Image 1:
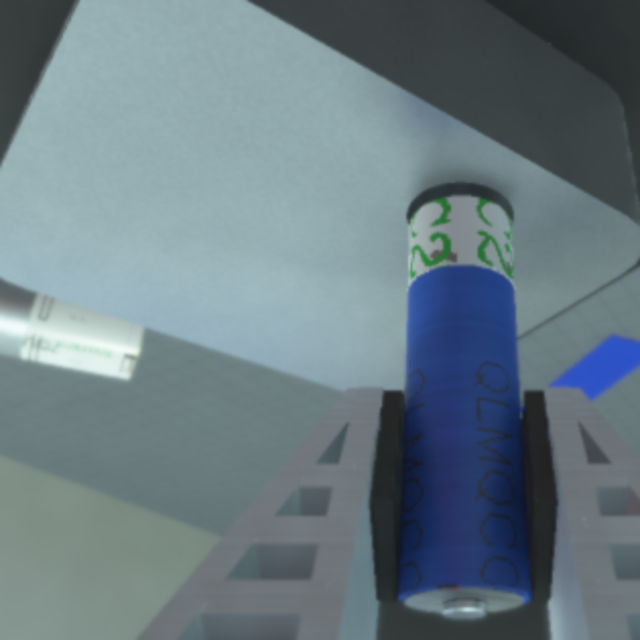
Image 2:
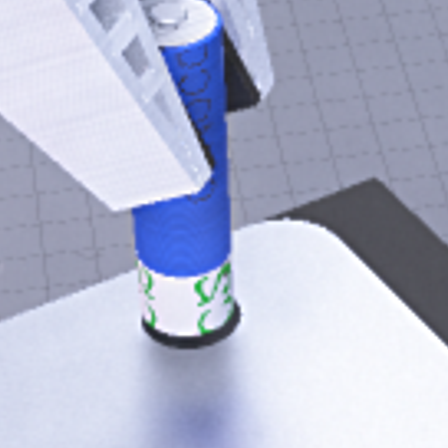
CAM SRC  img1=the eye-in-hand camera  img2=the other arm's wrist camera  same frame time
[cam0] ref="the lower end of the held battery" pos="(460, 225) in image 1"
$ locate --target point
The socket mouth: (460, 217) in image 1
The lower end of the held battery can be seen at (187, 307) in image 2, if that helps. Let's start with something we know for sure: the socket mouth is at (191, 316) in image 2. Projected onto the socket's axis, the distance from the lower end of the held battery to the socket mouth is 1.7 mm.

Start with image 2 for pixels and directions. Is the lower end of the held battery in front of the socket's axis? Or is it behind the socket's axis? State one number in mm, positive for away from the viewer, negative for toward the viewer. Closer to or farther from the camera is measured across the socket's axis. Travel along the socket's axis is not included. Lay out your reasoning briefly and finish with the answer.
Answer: Image 2: tip at (187, 307), socket at (191, 316)
Image 1: tip at (460, 225), socket at (460, 217)
Let g be the gap along the axis, d the offset away from image 2's camera, and s the offset to the right in image 2
s ≈ -0.4 mm
In image 2 it looks 1.5 mm out along the axis: 0.78 g + 0.63 d = 1.5
In image 1 it looks 1.0 mm out along the axis: 0.78 g - 0.29 d + 0.55 s = 1.0
Solving: g = 1.7 mm, d = 0.3 mm
So: 0.3
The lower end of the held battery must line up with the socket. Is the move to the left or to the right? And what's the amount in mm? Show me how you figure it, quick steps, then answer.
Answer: Tip at (187, 307), socket at (191, 316)
Gap along the axis ≈ 1.7 mm
Pushed straight in, it lands at (188, 315)
Its miss has a component of 2.4 px to the left
Scale that way ≈ 6.55 px/mm
Offset = 2.4 / 6.55 = 0.4 mm
So: 0.4 mm right
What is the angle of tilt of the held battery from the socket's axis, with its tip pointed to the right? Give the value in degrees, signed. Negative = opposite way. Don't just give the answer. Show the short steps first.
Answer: Tip at (187, 307)
50 mm back along its center line: (169, 19)
If it were straight, that would be at (154, 18)
The difference has a component of 14.5 px to the right
At about 7.4 px/mm, that's 14.5 / 7.4 = 2.0 mm
Its tail end leans asin(2.0 / 50) = 2° that way, so its tip points to the left
So: -2
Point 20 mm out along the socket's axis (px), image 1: (460, 339)
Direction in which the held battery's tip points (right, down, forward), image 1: [-0.01, -0.84, 0.55]
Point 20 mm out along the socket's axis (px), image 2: (178, 209)
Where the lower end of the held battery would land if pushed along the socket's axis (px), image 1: (460, 215)
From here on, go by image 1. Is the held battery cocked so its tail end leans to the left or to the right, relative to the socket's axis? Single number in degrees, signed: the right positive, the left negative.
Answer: 0
